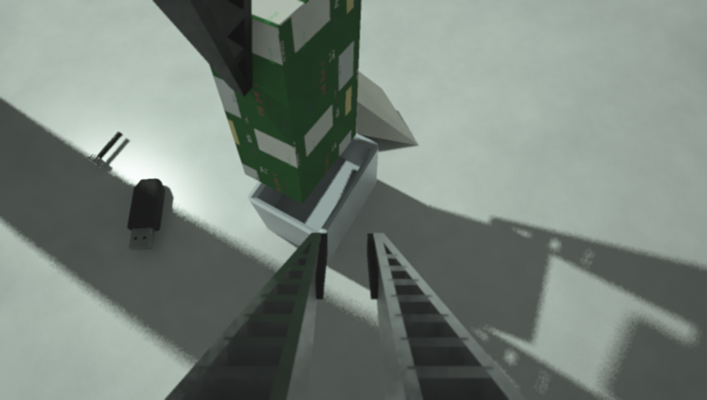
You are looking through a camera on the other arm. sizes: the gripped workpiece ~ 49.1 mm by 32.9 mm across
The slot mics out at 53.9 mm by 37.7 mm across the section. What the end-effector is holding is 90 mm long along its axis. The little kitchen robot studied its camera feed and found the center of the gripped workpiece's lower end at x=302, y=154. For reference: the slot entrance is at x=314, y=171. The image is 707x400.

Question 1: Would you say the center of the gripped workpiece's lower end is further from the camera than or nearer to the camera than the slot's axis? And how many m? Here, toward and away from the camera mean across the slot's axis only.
Further, 0.0037 m

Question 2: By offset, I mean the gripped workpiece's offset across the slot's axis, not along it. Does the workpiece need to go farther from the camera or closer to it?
Closer to the camera, by 3.7 mm.

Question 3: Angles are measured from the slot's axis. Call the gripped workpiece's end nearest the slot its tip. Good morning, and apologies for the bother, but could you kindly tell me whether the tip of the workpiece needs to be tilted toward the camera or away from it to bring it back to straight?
Away

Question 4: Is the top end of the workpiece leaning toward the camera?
No

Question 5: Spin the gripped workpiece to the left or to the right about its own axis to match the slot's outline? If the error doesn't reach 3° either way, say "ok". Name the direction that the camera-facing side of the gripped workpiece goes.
ok

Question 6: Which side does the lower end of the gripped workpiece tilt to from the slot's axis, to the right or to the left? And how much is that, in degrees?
Left, 5°

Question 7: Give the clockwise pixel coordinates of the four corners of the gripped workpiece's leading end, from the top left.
x=302, y=111, x=355, y=135, x=302, y=204, x=245, y=174

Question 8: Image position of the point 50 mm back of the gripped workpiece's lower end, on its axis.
x=292, y=72

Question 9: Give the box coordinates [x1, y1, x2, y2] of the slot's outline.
[255, 119, 371, 230]

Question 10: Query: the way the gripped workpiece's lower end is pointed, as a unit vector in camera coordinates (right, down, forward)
[-0.02, 0.55, 0.83]

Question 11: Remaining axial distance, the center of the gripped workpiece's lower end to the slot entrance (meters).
0.0132 m

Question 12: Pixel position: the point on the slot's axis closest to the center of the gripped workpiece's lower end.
x=311, y=158

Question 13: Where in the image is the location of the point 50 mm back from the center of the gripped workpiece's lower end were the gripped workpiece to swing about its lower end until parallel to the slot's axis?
x=284, y=89

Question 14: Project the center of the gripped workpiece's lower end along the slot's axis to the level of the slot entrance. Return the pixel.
x=306, y=166

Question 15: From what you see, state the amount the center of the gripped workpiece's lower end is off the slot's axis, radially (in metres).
0.0054 m
